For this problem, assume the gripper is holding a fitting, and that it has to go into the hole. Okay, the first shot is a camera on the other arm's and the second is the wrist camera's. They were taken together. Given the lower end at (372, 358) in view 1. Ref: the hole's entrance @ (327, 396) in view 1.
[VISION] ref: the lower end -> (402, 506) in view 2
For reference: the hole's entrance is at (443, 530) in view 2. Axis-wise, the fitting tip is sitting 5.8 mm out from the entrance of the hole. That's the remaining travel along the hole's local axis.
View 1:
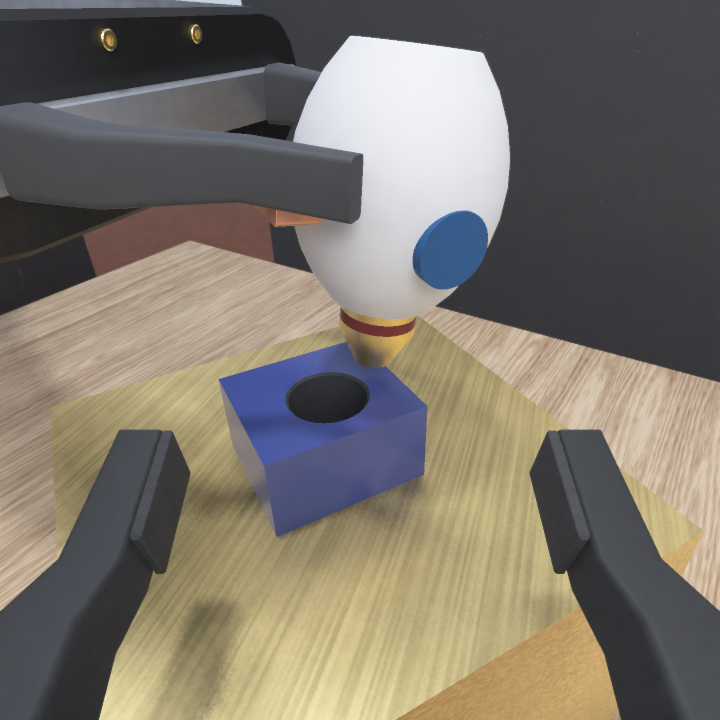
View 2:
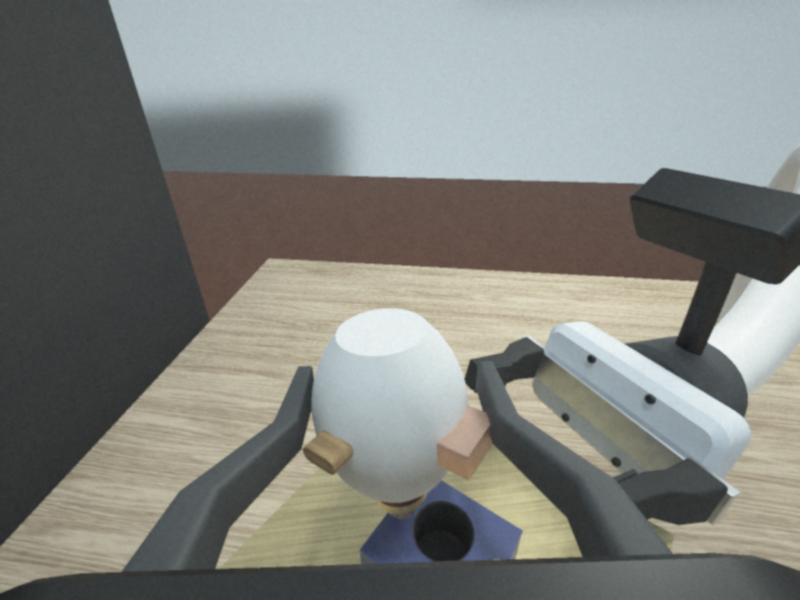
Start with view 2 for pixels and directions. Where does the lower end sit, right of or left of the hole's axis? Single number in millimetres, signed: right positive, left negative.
-17.7

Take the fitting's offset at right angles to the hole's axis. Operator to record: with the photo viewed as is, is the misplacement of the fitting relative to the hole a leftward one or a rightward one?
Leftward

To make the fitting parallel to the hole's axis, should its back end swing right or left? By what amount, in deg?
5° right
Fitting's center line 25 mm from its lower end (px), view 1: (381, 287)

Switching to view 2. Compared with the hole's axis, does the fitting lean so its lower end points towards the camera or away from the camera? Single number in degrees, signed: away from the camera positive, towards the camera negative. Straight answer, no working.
-6

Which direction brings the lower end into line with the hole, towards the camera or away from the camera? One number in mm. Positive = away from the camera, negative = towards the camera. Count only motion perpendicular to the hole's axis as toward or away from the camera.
-5.8
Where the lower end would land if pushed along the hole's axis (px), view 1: (372, 372)

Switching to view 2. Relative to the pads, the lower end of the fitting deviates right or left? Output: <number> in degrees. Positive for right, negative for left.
4
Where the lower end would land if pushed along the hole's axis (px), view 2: (402, 514)
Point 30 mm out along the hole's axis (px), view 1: (320, 310)
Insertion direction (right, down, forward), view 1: [0.03, 0.84, 0.55]
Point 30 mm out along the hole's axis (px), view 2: (446, 488)
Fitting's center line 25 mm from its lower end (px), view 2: (397, 464)

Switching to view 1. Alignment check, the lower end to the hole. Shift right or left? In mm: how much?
14.7 mm left
